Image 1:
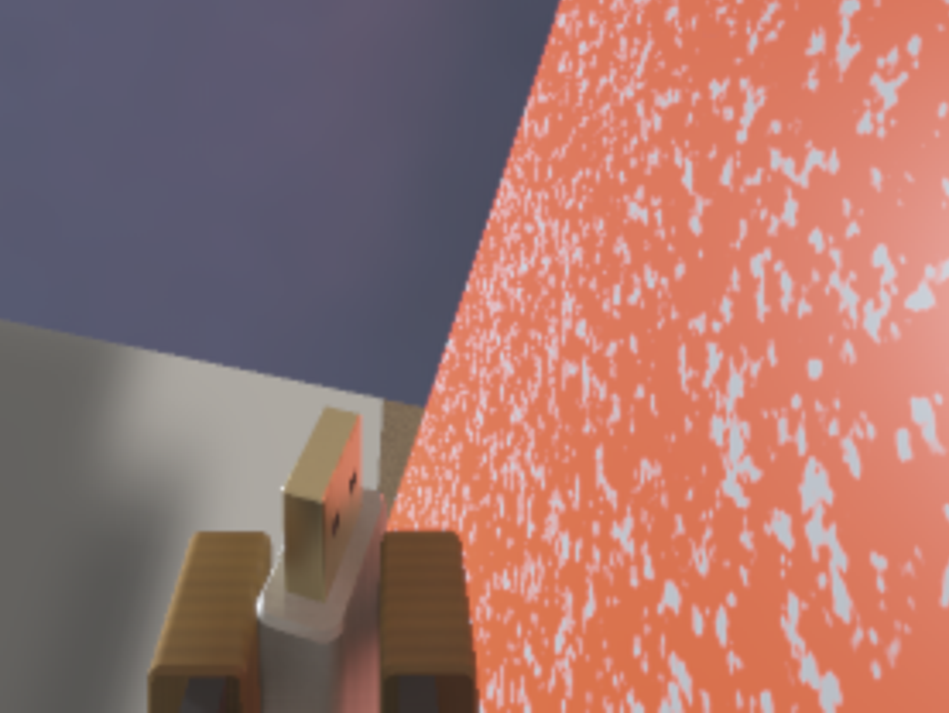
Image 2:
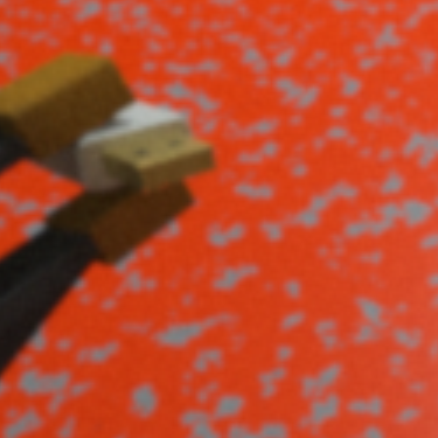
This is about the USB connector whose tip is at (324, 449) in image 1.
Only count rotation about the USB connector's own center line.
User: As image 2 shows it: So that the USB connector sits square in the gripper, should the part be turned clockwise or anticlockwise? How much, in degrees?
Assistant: 17° anticlockwise
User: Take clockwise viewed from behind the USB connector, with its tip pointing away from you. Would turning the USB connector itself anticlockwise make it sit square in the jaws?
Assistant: no
